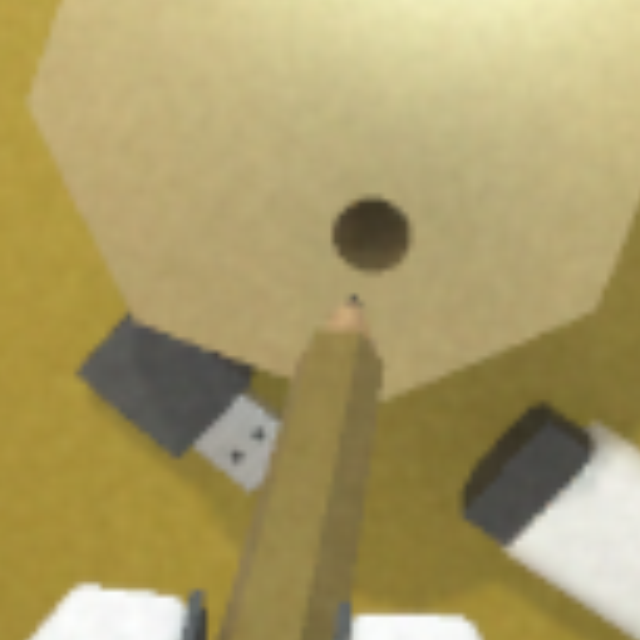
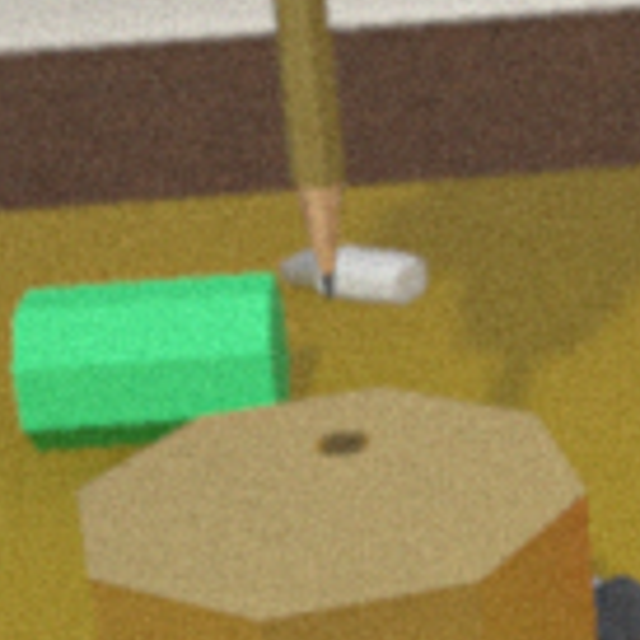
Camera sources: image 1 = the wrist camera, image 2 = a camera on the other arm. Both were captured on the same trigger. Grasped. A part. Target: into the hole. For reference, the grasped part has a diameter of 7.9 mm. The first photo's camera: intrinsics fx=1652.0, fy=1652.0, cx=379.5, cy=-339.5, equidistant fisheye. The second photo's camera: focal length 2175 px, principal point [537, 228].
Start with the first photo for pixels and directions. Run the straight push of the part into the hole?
Yes. It's lined up and straight, so guide it straight in.
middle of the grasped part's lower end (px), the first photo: [353, 299]
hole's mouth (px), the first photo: [372, 235]
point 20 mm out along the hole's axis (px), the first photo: [360, 290]
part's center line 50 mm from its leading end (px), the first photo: [306, 522]
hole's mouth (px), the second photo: [342, 443]
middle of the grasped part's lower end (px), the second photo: [330, 299]
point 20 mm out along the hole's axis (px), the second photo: [329, 319]
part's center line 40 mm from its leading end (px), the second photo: [302, 33]
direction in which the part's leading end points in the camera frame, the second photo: [0.07, 0.95, 0.31]
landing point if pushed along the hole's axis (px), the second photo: [345, 444]
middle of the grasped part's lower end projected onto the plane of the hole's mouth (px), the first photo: [368, 234]
